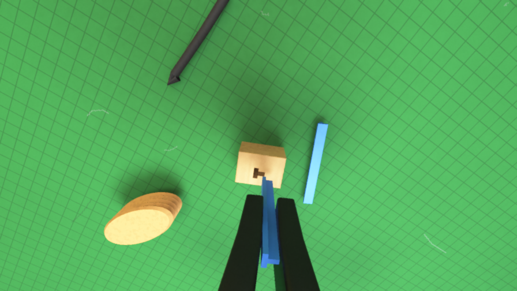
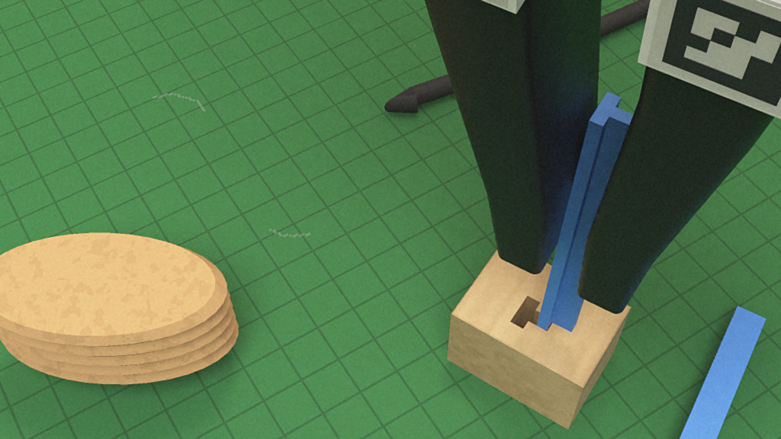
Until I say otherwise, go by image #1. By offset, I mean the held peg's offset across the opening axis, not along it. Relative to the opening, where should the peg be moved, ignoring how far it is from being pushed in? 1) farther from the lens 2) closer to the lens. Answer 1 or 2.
2
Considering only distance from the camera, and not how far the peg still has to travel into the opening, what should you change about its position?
Move it closer to the camera
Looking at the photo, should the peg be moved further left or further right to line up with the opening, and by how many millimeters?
Further left, 5.6 mm
